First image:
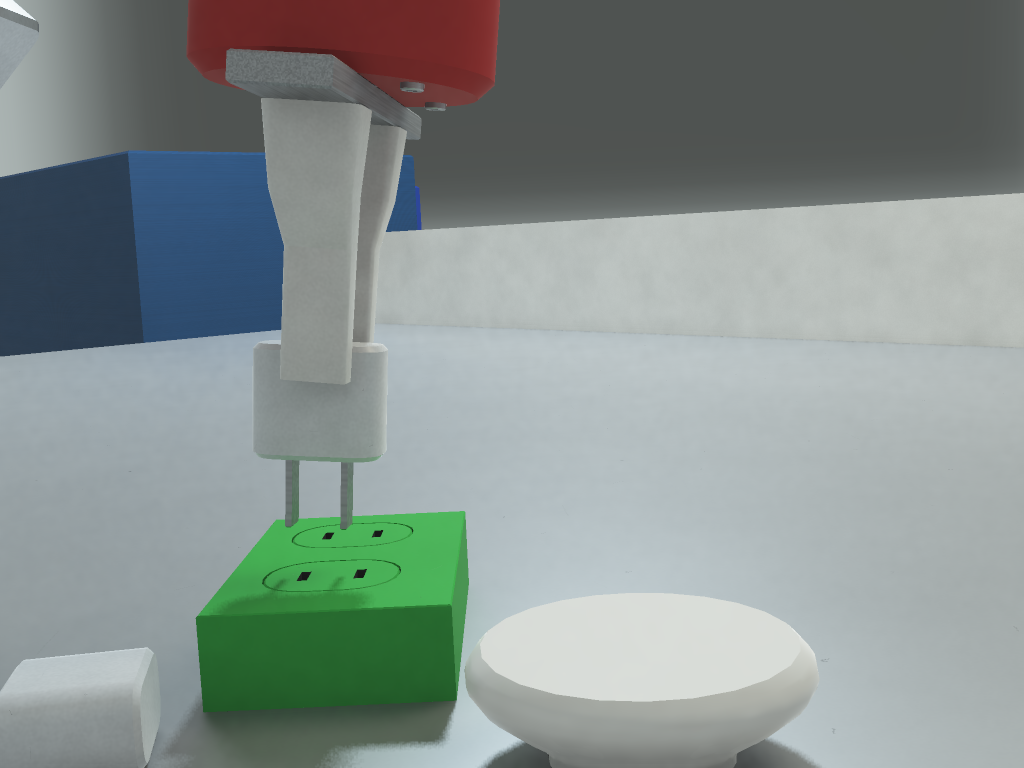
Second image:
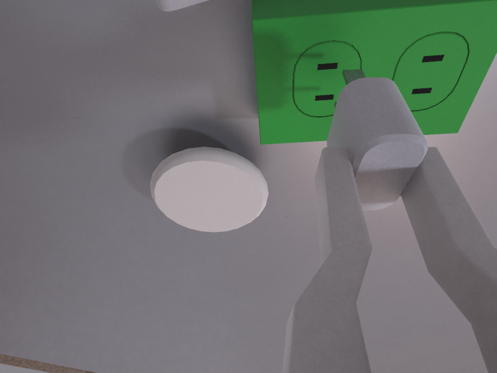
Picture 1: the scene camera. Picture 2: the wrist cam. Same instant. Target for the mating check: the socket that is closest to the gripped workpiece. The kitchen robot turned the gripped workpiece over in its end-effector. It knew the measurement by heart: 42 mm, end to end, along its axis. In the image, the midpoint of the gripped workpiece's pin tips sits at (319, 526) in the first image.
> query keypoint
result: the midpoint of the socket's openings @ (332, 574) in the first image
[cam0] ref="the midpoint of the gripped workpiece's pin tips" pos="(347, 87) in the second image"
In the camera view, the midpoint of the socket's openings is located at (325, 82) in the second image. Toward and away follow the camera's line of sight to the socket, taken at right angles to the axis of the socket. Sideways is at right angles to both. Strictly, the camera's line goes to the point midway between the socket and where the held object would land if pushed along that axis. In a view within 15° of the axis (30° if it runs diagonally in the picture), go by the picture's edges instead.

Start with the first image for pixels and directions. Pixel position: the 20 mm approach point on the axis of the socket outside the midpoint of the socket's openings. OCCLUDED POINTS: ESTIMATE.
(326, 488)
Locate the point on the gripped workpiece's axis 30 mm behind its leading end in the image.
(320, 396)
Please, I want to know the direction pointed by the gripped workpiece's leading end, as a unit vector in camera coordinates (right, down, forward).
[-0.03, 0.99, 0.10]
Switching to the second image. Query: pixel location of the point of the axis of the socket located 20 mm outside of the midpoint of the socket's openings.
(335, 112)
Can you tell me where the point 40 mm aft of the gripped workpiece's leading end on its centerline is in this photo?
(379, 174)
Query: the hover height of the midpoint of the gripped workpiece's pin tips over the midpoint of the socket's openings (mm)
10.1 mm
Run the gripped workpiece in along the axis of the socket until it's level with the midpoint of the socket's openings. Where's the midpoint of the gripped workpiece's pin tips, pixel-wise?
(341, 73)
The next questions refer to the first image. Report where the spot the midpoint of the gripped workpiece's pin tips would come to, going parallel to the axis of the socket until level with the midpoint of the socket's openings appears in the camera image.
(322, 568)
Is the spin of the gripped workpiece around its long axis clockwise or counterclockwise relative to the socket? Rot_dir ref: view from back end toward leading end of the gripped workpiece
Clockwise
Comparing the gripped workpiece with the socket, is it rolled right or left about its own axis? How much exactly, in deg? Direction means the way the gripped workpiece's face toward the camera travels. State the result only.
Left, 4.8°
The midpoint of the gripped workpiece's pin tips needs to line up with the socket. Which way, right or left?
Right
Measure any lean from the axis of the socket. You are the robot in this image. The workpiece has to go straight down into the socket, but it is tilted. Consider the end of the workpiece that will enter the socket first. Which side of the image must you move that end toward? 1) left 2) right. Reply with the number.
2
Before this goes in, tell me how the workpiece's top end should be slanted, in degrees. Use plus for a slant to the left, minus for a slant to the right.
+4.3°
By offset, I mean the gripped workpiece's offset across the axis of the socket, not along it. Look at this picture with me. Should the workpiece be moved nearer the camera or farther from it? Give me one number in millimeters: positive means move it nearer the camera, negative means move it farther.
+5.9 mm
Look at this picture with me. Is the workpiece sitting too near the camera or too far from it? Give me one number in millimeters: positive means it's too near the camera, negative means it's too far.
-5.9 mm
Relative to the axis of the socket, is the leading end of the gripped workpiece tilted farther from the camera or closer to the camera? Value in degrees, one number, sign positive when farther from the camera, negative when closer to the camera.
-0.4
